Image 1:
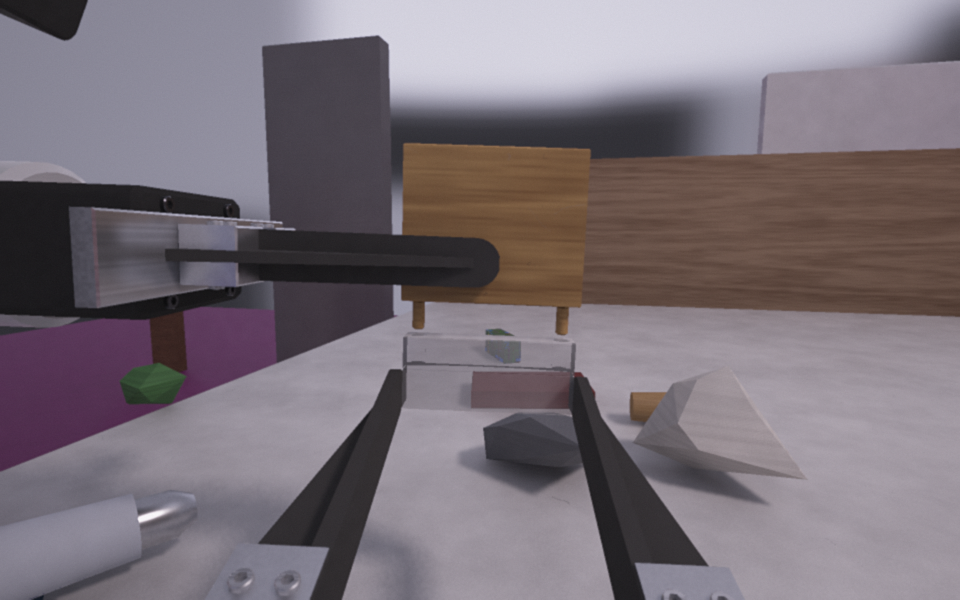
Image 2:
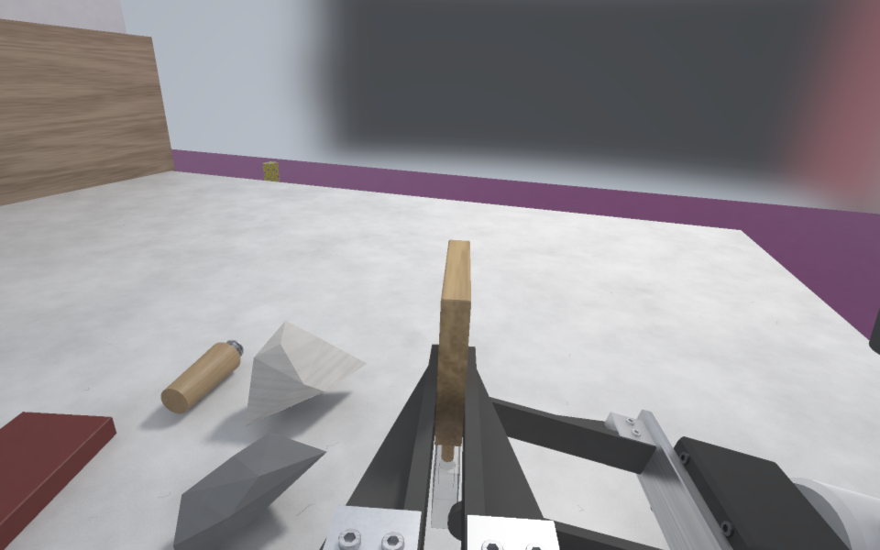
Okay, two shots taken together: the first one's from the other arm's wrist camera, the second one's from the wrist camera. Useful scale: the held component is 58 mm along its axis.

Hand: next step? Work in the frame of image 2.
It's lined up and straight, so push it straight in.
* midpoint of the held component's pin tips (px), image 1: (489, 331)
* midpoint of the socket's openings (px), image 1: (489, 337)
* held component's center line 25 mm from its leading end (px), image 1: (492, 254)
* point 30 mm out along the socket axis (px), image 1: (492, 245)
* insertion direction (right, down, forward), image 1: [-0.04, 0.99, 0.12]
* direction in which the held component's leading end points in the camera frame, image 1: [-0.04, 0.99, 0.12]
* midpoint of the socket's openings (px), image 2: (449, 417)
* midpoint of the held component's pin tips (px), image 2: (449, 413)
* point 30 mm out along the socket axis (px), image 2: (453, 346)
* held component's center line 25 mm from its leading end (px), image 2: (453, 354)
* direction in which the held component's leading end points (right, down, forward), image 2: [-0.04, 0.93, 0.36]
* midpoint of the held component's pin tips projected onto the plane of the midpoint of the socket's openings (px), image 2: (449, 417)
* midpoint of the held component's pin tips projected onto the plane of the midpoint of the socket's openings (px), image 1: (489, 337)
